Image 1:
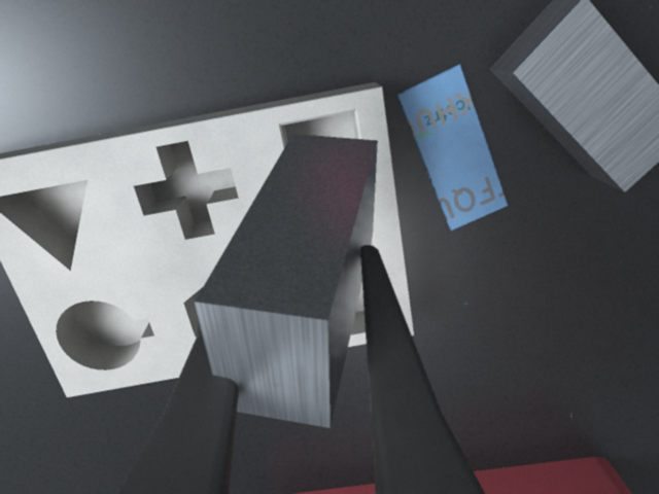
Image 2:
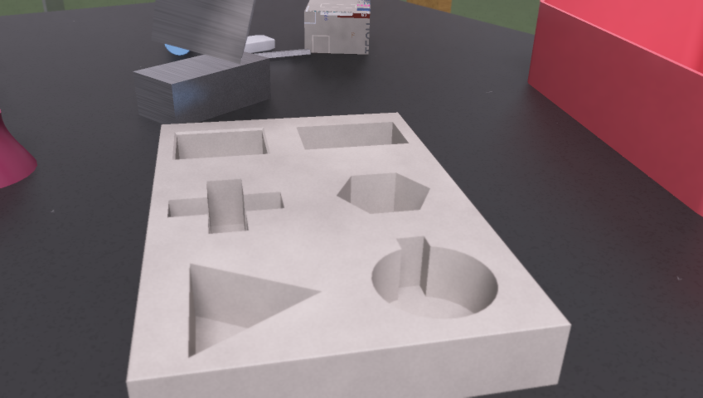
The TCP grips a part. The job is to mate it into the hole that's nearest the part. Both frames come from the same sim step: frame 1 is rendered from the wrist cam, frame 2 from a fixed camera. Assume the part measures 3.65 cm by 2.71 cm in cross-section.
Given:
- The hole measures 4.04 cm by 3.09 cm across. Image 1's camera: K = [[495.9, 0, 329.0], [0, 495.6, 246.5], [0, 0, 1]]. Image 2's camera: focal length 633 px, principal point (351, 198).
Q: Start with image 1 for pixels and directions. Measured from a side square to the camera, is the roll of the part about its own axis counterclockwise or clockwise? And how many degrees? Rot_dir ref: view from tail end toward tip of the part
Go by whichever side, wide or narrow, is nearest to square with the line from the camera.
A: counterclockwise, 17°
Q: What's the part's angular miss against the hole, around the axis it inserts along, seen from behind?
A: 10 degrees clockwise
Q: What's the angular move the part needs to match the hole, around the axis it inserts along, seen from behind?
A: 10 degrees counterclockwise
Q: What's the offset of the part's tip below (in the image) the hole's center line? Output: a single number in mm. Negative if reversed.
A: -4
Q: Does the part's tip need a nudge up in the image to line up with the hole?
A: no
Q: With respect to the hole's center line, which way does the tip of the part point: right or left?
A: right
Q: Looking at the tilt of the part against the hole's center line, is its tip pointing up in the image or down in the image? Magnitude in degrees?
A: up, 15°
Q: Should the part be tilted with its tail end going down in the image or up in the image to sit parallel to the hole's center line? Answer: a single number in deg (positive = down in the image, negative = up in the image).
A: -15
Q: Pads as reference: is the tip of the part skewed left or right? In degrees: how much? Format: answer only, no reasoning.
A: right, 12°
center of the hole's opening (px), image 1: (326, 165)
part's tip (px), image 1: (335, 187)
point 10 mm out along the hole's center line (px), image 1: (327, 171)
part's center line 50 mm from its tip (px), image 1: (298, 287)
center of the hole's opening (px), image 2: (220, 142)
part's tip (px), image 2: (202, 36)
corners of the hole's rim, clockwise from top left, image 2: (176, 132), (261, 128), (267, 153), (174, 158)
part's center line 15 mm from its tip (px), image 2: (207, 4)
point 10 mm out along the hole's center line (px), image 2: (219, 122)
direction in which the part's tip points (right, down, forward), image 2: [-0.30, 0.71, 0.64]
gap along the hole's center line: 49 mm
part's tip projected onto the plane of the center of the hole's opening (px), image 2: (211, 142)
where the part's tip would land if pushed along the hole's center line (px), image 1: (327, 155)
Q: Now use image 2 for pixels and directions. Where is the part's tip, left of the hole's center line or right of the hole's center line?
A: left
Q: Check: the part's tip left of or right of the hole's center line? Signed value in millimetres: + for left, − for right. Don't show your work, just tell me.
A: 4
